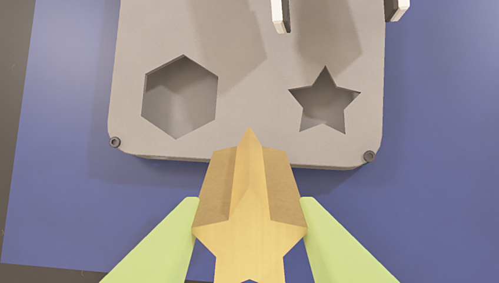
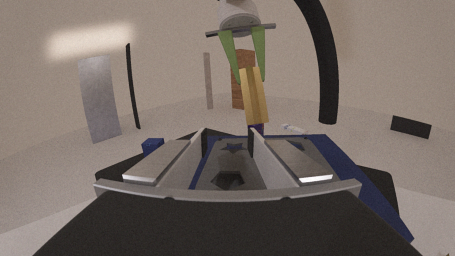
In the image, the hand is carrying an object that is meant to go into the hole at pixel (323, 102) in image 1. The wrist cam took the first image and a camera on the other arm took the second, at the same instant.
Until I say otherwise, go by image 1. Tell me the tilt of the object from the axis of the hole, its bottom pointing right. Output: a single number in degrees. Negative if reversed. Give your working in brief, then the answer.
Bottom at [249, 162]
50 mm back along its center line: [249, 204]
If it were straight, that would be at [232, 148]
The difference has a component of 15.8 px right
At about 3.15 px/mm, that's 15.8 / 3.15 = 5.0 mm
Its upper end leans asin(5.0 / 50) = 6° that way, so its bottom points left
Answer: -6
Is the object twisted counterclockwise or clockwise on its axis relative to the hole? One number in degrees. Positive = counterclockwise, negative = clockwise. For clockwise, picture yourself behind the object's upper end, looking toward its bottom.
3
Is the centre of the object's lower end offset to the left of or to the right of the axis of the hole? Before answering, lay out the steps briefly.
Bottom at [249, 162], hole at [323, 102]
Gap along the axis ≈ 20.0 mm
Pushed straight in, it lands at [254, 166]
Its miss has a component of 70.3 px left
Scale that way ≈ 2.13 px/mm
Offset = 70.3 / 2.13 = 33.0 mm
Answer: Left
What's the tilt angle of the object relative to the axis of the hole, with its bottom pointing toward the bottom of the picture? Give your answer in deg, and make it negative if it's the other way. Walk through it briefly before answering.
Bottom at [249, 162]
50 mm back along its center line: [249, 204]
If it were straight, that would be at [232, 148]
The difference has a component of 56.0 px toward the bottom of the picture
At about 3.18 px/mm, that's 56.0 / 3.18 = 17.6 mm
Its upper end leans asin(17.6 / 50) = 21° that way, so its bottom points toward the top of the picture
Answer: -21
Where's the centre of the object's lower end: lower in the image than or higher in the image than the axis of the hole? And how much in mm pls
Lower, 29.7 mm
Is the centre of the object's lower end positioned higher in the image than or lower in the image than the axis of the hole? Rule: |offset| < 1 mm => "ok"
Lower
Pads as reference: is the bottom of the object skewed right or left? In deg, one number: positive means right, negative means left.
0
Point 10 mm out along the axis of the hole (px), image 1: [324, 97]
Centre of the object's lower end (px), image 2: [257, 123]
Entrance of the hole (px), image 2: [234, 147]
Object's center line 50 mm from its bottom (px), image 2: [252, 88]
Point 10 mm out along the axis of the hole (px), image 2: [233, 140]
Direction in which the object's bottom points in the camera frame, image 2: [0.13, 0.99, -0.03]
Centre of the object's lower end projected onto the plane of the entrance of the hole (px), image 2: [257, 137]
